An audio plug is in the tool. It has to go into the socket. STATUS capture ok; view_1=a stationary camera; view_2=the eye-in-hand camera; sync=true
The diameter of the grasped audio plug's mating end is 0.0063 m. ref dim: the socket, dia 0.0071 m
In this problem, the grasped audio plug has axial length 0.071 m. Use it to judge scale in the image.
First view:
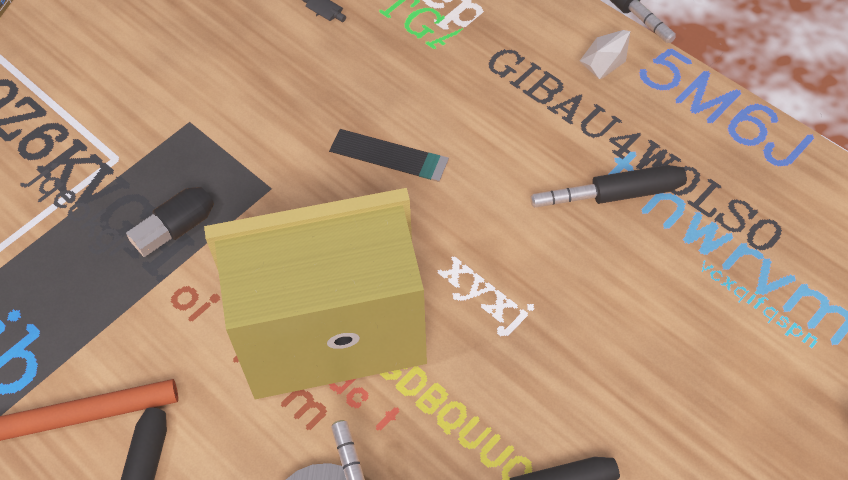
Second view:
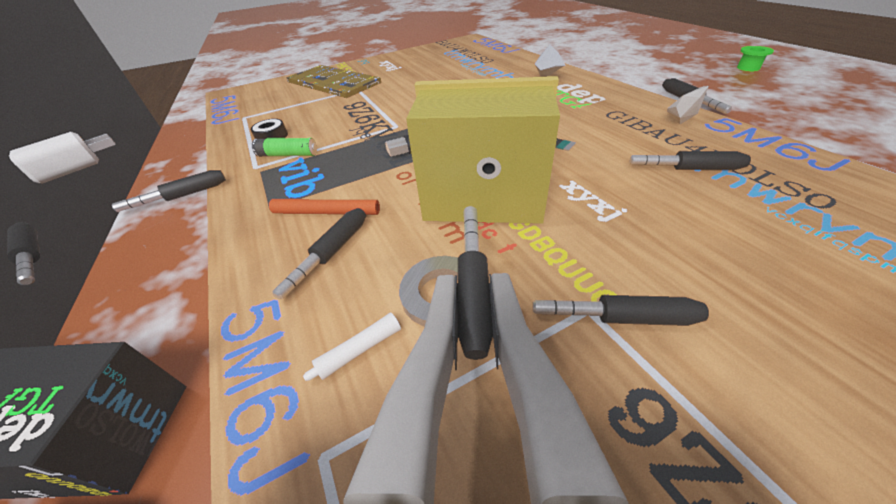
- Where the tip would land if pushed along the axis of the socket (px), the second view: (474,175)
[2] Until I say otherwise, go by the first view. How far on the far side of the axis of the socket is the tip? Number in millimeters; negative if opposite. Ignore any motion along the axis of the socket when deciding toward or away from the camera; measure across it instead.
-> 4
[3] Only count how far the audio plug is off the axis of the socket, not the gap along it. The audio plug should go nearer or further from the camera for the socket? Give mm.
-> Nearer, 4 mm.
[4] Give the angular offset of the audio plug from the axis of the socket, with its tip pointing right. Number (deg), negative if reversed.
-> -6
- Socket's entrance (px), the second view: (488,168)
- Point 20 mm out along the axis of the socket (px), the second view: (487,190)
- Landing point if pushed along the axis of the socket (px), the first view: (325,349)
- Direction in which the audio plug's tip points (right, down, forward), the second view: [0.01, -0.77, 0.64]
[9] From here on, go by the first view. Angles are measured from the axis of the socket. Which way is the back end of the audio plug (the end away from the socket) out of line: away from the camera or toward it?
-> Away from the camera
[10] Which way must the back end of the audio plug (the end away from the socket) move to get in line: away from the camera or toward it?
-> Toward it
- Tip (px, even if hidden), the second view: (470,210)
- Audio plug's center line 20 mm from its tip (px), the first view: (353,473)
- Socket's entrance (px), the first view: (343,340)
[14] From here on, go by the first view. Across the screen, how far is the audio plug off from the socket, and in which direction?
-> 7 mm to the left
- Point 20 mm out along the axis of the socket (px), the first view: (352,388)
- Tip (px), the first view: (338,422)
